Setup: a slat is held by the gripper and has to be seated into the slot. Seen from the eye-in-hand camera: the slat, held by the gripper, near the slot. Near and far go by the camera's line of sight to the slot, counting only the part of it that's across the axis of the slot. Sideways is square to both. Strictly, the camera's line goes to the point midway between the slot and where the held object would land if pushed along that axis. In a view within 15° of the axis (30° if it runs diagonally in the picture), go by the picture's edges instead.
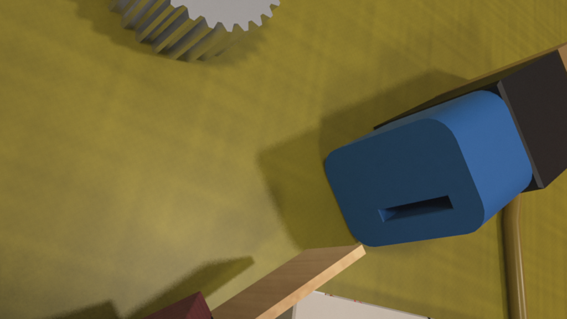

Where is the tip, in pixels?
(334, 250)
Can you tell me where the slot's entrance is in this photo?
(413, 209)
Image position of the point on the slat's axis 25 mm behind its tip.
(252, 306)
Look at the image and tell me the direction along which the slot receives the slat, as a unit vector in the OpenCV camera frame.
[0.70, -0.33, 0.64]
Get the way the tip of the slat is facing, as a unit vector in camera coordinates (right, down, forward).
[0.75, -0.39, 0.54]
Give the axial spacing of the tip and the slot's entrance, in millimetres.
30.1 mm
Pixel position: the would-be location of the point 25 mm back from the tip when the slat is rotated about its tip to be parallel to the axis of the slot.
(257, 302)
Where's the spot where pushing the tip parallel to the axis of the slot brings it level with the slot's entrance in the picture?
(405, 203)
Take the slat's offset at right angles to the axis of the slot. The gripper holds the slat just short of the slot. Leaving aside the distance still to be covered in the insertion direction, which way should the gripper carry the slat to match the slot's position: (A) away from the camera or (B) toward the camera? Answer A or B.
B
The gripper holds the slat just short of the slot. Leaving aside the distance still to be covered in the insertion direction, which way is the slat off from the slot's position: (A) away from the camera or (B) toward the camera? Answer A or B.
A
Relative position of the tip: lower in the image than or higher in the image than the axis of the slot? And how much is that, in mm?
higher, 2.6 mm
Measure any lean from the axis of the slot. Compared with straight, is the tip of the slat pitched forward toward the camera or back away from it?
The tip is pitched forward toward the camera.
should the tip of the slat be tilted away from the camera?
yes
